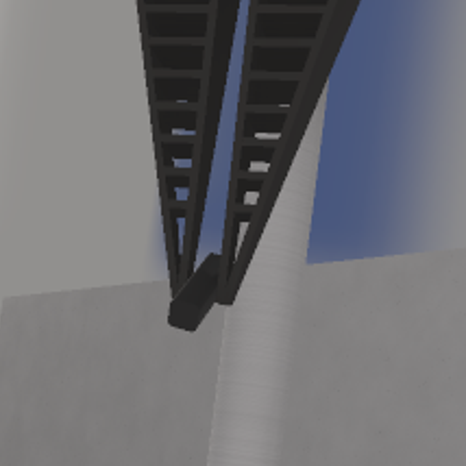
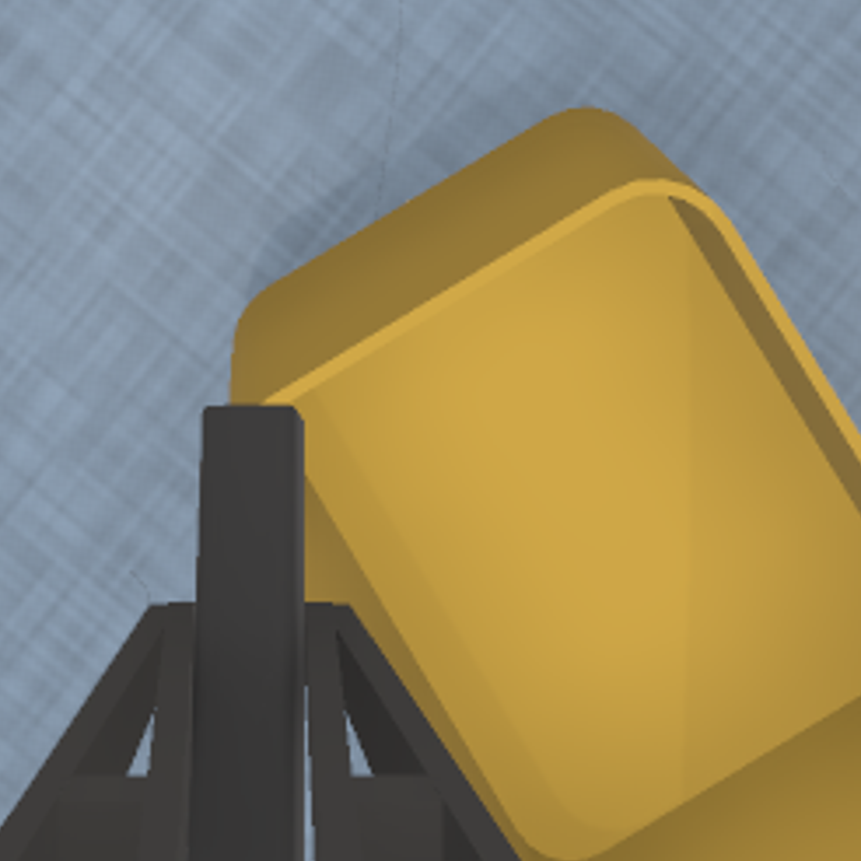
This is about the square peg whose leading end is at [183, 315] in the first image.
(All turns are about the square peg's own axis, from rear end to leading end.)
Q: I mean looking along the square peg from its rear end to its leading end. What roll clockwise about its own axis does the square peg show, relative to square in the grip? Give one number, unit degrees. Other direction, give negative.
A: -11
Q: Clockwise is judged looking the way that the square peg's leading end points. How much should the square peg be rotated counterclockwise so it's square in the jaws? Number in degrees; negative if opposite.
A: -11
